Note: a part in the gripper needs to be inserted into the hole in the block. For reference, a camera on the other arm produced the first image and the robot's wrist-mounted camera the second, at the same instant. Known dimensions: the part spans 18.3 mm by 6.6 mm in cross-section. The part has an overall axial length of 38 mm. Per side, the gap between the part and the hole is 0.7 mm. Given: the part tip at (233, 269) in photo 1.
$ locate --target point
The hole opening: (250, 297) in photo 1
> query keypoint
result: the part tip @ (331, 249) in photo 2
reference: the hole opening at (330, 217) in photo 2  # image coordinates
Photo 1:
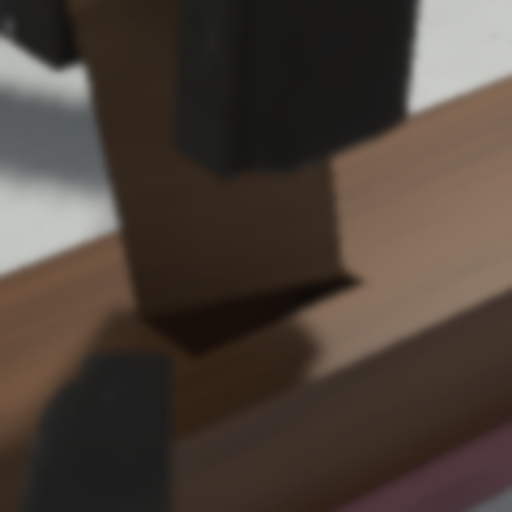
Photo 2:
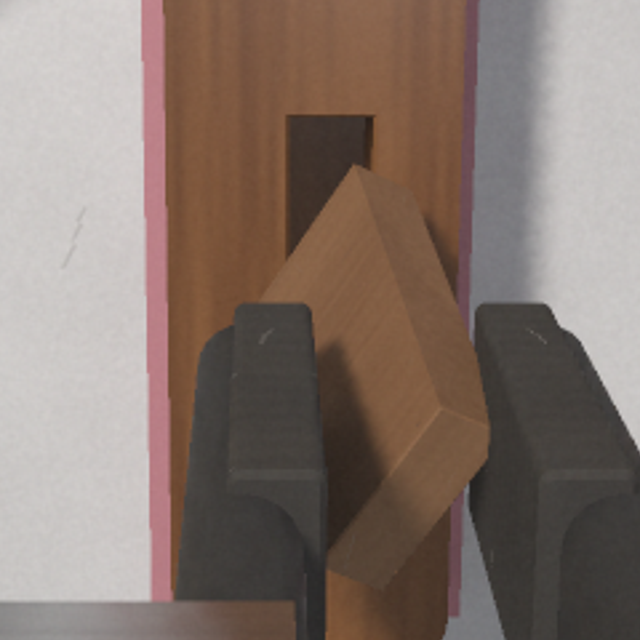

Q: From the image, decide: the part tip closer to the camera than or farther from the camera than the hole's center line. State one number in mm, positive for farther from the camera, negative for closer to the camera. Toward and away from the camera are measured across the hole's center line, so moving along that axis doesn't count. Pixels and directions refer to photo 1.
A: -1.5
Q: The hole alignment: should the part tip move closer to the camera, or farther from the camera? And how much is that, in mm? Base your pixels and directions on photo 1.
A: 1.5 mm farther
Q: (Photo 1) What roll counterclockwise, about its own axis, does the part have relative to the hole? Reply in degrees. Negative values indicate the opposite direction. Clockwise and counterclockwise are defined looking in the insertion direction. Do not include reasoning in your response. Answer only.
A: -30
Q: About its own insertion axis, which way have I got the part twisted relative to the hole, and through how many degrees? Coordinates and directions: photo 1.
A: Clockwise, through 30 degrees.
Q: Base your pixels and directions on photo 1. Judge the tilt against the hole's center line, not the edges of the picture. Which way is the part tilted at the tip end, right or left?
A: Right
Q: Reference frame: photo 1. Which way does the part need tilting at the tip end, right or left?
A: Left
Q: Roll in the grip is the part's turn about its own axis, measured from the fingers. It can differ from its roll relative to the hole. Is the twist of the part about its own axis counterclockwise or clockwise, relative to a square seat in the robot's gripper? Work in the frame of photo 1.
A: clockwise
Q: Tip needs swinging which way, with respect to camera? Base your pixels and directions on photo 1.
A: Toward the camera.
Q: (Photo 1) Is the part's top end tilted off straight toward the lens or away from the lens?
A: Toward the lens, 19 degrees.
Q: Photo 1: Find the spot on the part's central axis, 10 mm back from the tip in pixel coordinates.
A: (222, 194)
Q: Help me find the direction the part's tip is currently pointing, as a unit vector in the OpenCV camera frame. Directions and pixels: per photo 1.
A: [0.11, 0.59, 0.80]
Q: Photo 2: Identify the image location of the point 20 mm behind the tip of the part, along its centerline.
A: (370, 371)
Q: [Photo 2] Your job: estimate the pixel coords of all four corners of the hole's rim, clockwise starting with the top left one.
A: (289, 118), (373, 118), (370, 314), (289, 314)
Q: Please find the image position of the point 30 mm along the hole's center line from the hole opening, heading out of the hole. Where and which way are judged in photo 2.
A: (343, 300)
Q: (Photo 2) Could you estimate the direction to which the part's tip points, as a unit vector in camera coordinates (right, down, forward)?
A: [-0.14, -0.57, 0.81]
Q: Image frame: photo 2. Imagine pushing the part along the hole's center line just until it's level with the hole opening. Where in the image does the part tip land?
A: (330, 239)
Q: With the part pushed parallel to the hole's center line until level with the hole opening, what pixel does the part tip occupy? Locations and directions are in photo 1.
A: (231, 305)
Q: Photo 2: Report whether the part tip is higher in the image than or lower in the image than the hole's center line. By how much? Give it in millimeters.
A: 2.2 mm lower
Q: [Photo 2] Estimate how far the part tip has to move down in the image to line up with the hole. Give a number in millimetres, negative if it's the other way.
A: -2.2
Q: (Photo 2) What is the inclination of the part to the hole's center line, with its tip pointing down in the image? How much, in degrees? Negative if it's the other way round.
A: -19
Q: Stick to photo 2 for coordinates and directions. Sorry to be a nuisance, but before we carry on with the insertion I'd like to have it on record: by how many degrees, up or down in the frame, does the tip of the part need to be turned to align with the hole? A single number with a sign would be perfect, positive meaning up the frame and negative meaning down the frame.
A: -19°
